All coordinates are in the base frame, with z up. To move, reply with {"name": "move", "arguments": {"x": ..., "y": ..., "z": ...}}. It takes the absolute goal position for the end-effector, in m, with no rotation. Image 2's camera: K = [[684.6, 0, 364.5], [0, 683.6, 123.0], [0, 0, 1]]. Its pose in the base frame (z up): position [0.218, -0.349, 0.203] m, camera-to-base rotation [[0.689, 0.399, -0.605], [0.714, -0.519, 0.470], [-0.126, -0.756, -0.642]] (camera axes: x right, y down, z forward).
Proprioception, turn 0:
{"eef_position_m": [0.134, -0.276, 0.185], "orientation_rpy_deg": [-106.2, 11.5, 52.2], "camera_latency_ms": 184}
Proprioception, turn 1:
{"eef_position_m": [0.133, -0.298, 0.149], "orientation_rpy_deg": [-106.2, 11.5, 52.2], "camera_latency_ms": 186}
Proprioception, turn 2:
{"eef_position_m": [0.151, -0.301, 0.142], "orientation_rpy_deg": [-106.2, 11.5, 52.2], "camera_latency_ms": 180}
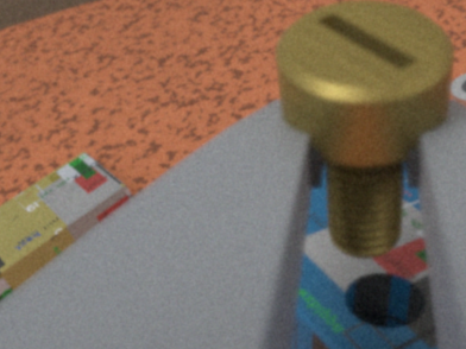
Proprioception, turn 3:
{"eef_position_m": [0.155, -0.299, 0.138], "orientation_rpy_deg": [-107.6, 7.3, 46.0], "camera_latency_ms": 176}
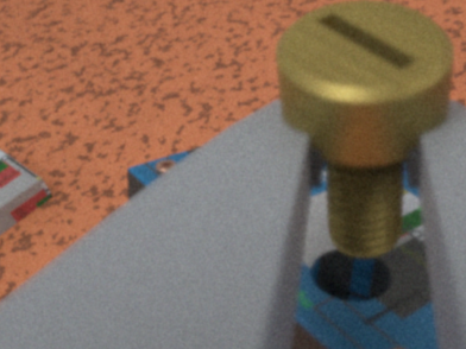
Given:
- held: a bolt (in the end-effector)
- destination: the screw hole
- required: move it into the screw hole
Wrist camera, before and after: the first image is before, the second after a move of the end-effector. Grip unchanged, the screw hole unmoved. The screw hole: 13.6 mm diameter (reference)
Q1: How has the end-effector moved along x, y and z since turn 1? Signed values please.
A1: [0.022, -0.001, -0.011]

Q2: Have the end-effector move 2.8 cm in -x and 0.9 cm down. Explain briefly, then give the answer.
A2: Now at [0.155, -0.299, 0.138]
Move by [-0.028, 0.000, -0.009]
x: 0.155 - 0.028 = 0.127
y: -0.299 + 0.000 = -0.299
z: 0.138 - 0.009 = 0.129
Final answer: {"name": "move", "arguments": {"x": 0.127, "y": -0.299, "z": 0.129}}
